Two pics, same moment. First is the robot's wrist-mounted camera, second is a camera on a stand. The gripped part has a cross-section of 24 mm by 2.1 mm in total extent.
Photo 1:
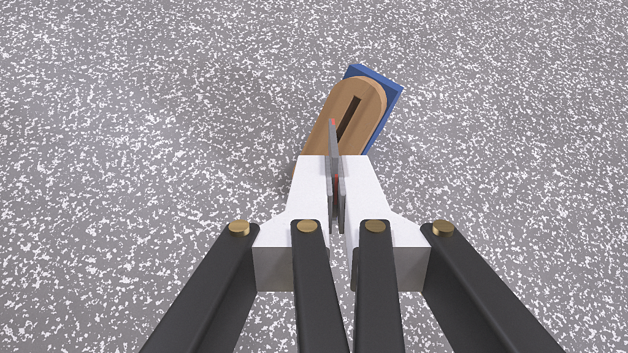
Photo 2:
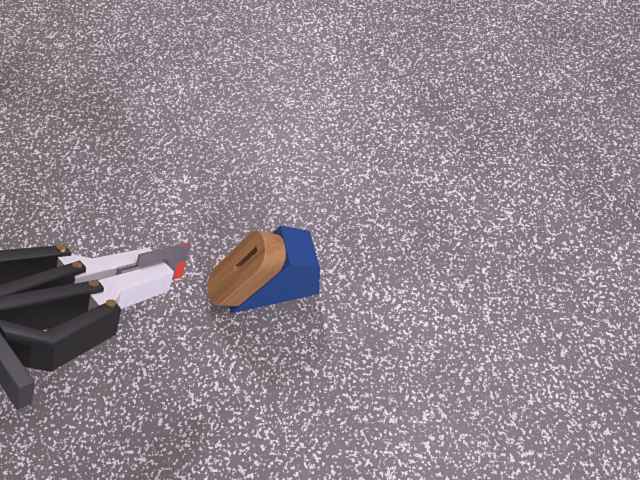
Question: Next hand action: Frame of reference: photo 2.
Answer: Swing the gripped part's rear end 19° up in the image and 12° away from the camera, pivoting on its leading end. Twist it 24° clockwise, as seen from its rear end. Move the gripped part 5.4 mm up in the image and 3.6 mm away from the camera. Then push it straight in.
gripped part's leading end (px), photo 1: (330, 148)
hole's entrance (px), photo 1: (345, 121)
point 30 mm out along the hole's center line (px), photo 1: (325, 133)
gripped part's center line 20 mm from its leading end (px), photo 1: (332, 173)
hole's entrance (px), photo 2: (245, 258)
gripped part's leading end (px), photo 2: (185, 259)
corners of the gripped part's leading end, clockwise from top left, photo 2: (188, 241), (191, 243), (182, 277), (180, 275)
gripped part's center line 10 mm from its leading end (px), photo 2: (170, 263)
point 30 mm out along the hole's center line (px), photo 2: (202, 252)
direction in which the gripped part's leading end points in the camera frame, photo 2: [0.61, -0.20, 0.77]
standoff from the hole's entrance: 41.6 mm
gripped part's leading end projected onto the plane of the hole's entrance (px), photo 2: (247, 267)
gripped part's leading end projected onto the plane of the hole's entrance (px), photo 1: (356, 127)
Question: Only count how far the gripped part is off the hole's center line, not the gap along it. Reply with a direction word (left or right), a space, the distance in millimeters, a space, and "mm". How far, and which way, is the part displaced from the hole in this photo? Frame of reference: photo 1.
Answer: right 5.9 mm
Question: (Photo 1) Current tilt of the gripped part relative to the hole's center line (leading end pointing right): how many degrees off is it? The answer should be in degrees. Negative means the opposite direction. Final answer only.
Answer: -19
